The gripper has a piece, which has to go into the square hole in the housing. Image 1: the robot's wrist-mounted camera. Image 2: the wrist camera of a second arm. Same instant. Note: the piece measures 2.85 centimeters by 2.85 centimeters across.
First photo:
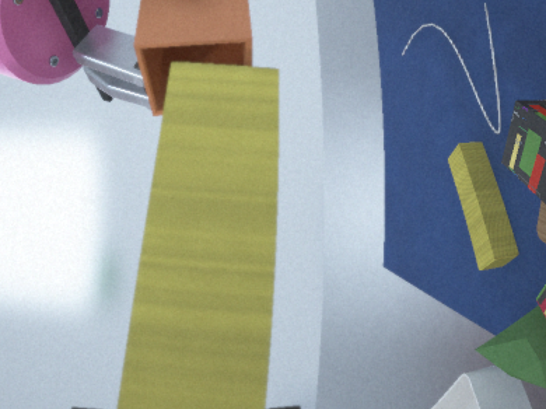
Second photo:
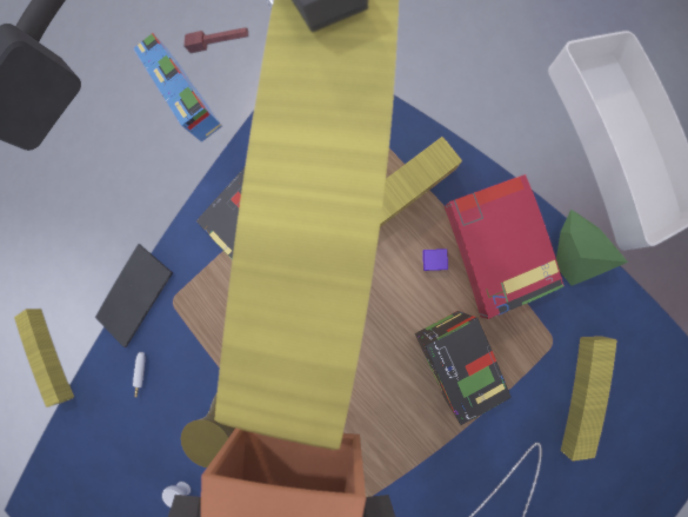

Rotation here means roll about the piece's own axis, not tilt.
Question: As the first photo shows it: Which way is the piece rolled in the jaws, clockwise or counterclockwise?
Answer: Counterclockwise
